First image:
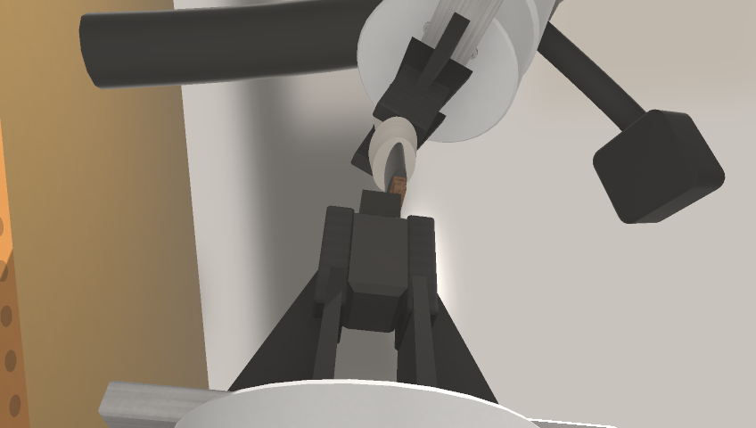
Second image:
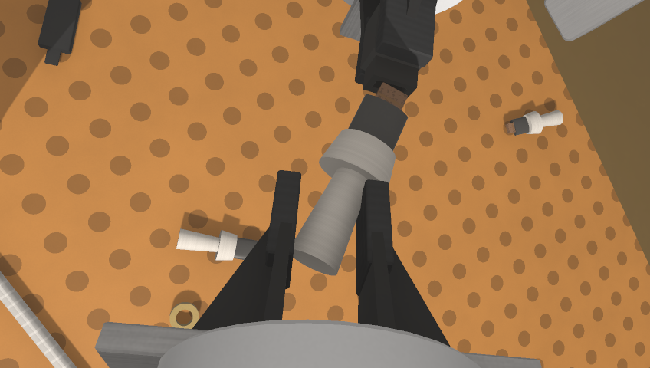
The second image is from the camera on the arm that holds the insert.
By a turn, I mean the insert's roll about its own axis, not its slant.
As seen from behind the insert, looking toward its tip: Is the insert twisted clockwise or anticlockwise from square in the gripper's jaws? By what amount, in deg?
8.8 degrees clockwise
